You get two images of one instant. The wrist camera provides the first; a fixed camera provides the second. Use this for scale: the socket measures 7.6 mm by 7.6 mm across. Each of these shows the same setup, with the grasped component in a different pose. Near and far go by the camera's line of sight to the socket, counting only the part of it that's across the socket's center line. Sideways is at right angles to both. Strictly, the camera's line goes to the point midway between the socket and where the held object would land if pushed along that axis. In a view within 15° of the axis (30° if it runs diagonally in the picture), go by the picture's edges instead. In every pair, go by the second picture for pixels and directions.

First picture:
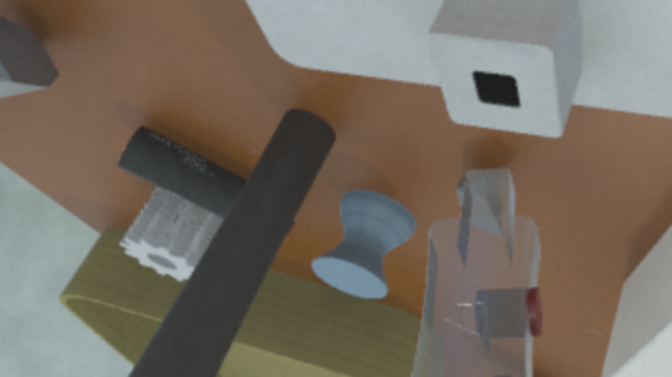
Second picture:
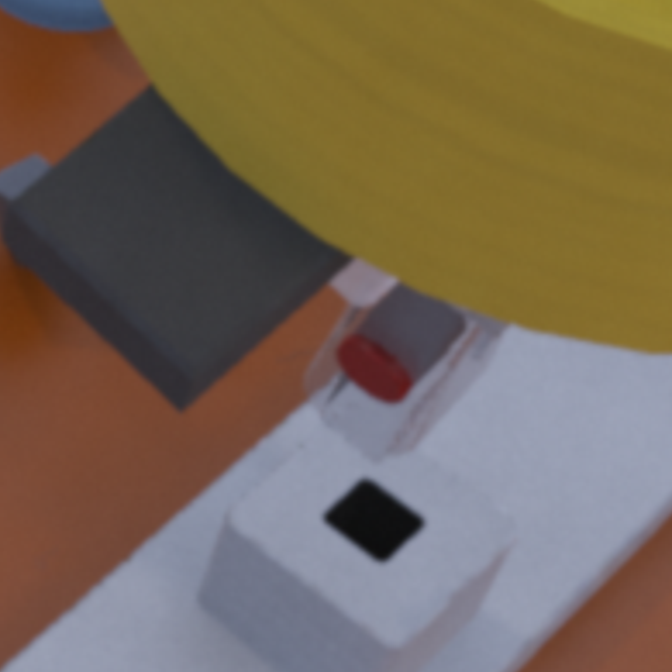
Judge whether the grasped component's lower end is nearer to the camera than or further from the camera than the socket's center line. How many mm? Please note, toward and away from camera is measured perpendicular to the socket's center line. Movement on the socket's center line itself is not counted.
2.8 mm nearer
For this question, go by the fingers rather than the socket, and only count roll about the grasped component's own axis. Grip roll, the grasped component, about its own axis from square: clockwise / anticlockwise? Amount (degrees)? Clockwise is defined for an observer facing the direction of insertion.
5 degrees anticlockwise
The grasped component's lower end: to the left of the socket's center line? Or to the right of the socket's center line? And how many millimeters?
4.2 mm left
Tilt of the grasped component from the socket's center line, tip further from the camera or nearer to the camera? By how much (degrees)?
17 degrees further
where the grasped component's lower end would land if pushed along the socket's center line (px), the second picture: (325,523)
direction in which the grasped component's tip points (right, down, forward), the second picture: [0.05, 0.36, 0.93]

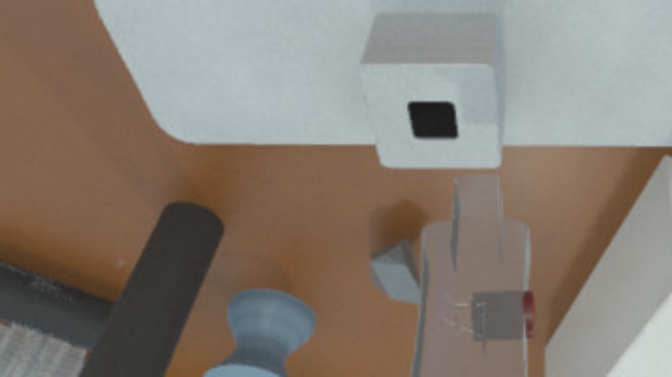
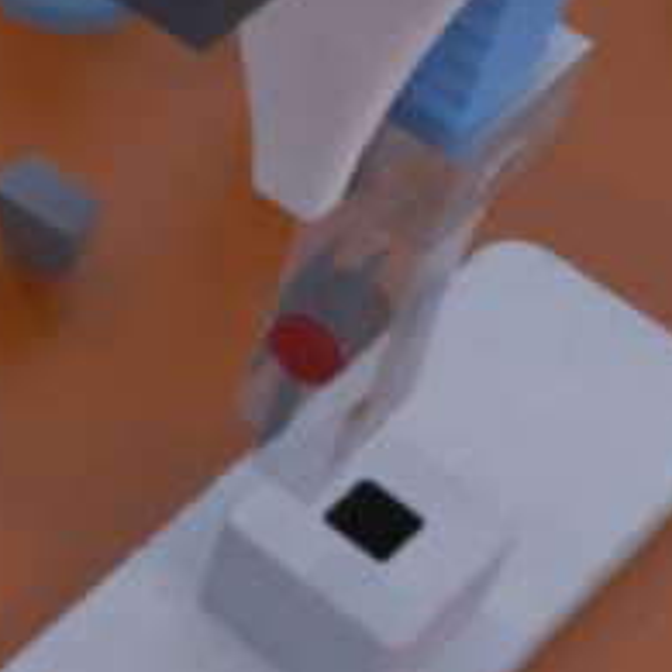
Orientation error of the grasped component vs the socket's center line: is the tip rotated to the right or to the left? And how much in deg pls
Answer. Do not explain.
1 degree right
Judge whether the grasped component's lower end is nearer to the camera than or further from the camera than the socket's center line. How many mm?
5.7 mm nearer
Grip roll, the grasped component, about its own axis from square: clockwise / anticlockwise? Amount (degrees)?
0 degrees
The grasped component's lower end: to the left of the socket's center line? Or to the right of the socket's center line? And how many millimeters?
8.5 mm left
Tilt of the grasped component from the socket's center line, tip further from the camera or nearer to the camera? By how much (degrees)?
2 degrees further
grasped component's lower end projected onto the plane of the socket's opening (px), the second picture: (275,528)
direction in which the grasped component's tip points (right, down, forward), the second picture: [0.00, 0.58, 0.82]
